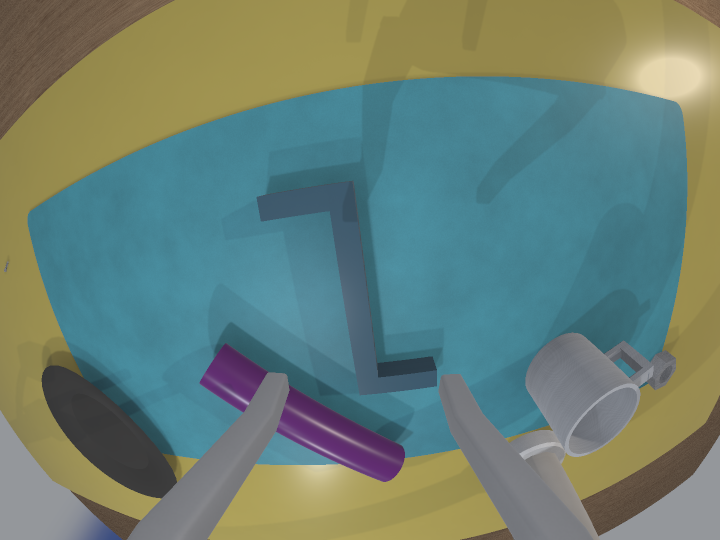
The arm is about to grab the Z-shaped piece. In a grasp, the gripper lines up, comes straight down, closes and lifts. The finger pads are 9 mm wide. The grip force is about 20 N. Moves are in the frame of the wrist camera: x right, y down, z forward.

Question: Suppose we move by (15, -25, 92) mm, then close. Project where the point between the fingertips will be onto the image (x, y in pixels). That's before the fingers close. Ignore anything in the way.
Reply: (384, 297)

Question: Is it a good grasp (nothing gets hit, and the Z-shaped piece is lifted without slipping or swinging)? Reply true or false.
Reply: true

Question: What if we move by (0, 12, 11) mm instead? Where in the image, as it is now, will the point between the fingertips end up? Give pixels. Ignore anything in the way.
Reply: (363, 402)

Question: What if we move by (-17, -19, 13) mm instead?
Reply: (321, 330)
